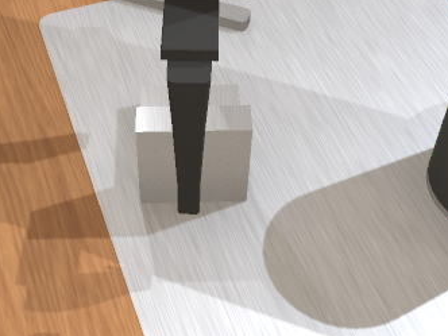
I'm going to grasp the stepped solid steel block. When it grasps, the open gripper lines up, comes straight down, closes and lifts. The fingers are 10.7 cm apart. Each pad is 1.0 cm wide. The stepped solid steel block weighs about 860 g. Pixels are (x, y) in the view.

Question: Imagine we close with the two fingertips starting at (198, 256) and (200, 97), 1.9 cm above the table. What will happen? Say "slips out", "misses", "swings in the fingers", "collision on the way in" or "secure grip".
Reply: secure grip
